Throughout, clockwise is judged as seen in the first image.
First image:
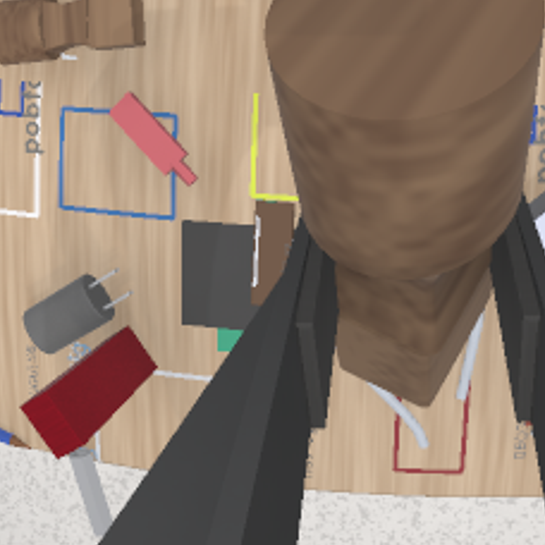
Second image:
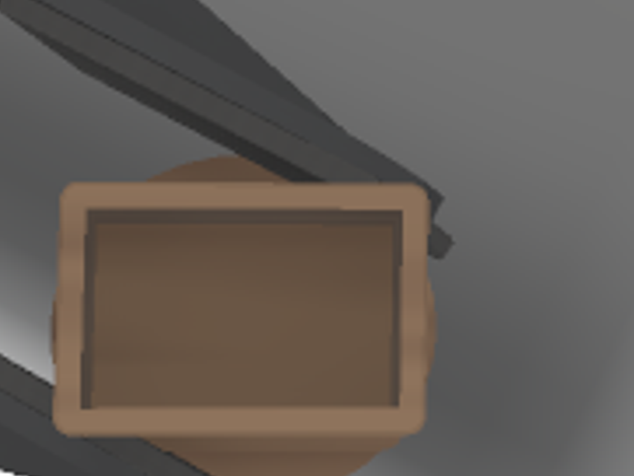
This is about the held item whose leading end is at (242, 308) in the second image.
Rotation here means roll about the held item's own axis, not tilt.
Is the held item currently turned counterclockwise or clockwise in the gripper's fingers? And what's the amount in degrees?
clockwise, 29 degrees
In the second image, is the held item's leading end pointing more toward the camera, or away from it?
toward
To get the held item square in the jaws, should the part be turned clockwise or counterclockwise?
counterclockwise
